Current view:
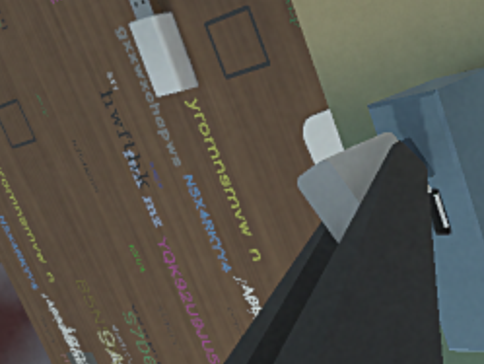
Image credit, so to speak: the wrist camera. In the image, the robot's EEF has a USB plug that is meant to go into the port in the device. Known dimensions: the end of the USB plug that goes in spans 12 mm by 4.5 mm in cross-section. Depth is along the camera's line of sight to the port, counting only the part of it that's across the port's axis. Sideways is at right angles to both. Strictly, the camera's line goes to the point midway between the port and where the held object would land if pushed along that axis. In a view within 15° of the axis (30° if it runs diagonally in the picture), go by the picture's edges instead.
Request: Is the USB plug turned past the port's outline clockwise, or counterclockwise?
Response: counterclockwise
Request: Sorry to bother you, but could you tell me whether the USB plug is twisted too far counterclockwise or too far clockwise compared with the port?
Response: Counterclockwise
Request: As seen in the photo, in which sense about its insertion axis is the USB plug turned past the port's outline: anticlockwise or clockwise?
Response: anticlockwise
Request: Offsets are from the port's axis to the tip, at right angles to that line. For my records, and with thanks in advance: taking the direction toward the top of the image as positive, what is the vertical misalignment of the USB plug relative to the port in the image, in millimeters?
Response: +14.9 mm
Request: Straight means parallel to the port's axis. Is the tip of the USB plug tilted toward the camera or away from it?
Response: away
